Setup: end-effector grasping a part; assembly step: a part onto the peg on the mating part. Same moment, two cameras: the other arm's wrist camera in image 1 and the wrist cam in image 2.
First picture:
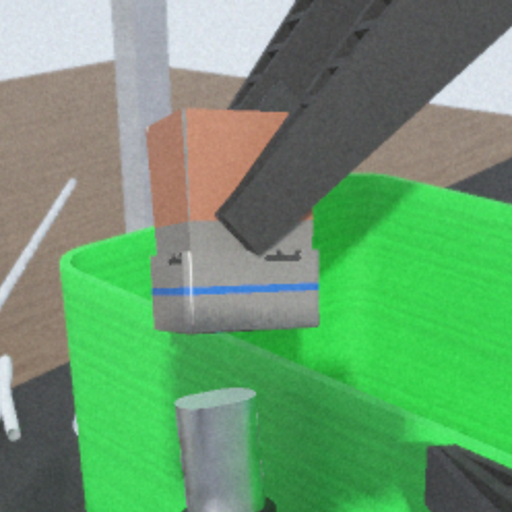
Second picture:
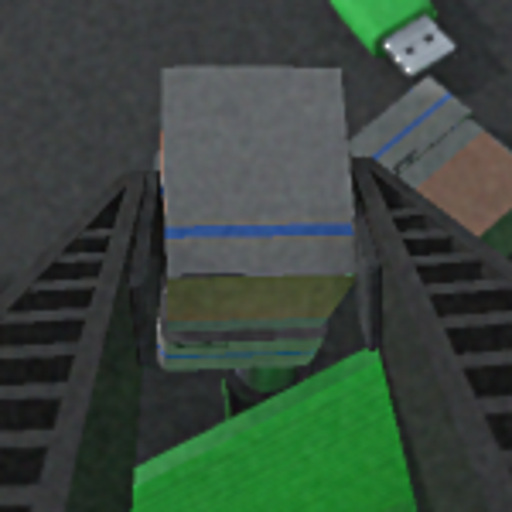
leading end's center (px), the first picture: [235, 329]
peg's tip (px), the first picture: [215, 398]
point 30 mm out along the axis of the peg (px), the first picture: [197, 228]
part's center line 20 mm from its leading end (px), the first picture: [231, 209]
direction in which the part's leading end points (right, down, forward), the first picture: [0.03, 0.97, 0.22]
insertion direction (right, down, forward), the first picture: [0.09, 0.93, 0.37]
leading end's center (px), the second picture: [231, 276]
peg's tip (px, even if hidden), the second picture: [264, 290]
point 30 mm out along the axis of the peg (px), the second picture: [258, 185]
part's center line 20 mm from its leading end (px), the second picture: [245, 219]
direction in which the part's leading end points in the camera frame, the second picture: [-0.18, 0.38, 0.91]
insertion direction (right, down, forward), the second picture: [-0.05, 0.47, 0.88]
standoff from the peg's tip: 12.8 mm
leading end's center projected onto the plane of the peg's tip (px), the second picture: [235, 315]
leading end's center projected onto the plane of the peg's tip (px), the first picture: [241, 399]
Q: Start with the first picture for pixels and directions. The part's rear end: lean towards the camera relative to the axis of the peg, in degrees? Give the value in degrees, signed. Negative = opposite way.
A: -9
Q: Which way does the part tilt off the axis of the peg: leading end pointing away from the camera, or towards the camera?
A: towards
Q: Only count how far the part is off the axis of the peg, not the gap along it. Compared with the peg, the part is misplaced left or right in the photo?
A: Right
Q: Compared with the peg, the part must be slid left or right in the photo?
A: Left
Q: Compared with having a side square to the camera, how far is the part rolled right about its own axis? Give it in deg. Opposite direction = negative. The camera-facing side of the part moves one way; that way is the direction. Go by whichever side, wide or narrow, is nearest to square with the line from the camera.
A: 22
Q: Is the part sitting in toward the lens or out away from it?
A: in
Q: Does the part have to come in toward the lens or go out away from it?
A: out
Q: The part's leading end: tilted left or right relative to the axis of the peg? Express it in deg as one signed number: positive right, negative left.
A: -3
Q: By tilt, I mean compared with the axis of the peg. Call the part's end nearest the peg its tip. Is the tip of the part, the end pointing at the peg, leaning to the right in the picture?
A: No
